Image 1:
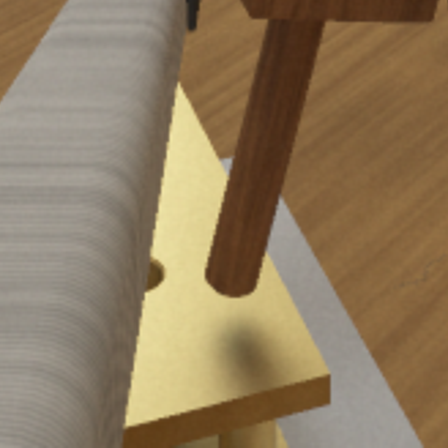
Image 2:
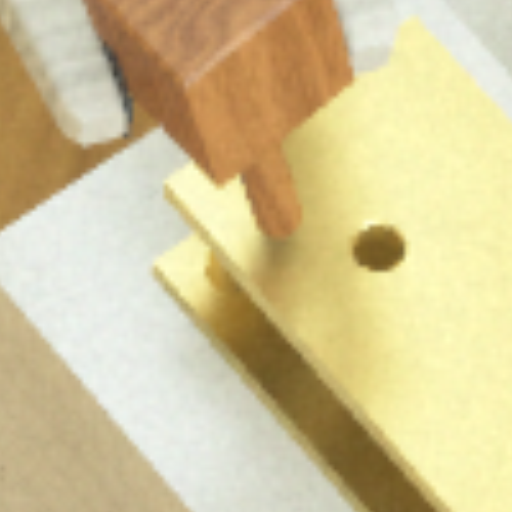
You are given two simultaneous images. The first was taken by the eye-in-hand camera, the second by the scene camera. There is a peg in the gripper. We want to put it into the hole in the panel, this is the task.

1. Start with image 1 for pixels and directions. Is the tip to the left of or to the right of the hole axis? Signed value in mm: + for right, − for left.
8.2
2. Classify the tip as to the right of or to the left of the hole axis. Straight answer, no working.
right
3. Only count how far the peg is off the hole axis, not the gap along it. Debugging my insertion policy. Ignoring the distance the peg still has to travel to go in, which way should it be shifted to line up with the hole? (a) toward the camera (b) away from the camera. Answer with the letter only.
b
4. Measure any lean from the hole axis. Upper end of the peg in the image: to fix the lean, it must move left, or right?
left
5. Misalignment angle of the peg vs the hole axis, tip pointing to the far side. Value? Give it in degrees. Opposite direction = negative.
2
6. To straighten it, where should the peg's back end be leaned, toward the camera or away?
It should be leaned away from the camera.
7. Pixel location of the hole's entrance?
(134, 274)
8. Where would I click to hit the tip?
(229, 282)
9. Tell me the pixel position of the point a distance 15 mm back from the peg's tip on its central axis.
(268, 132)
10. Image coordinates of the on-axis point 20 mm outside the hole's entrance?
(126, 73)
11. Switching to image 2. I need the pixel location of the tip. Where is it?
(279, 217)
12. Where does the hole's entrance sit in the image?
(378, 246)
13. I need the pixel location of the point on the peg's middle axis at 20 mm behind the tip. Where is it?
(249, 128)
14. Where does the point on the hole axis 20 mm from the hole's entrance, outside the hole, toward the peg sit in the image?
(404, 145)
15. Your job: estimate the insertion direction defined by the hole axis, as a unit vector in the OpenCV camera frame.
[-0.04, 0.42, 0.91]
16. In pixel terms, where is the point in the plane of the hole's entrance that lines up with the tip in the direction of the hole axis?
(276, 230)
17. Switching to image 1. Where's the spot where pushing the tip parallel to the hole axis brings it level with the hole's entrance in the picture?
(230, 307)
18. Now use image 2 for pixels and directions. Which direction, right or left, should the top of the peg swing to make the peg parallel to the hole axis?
right
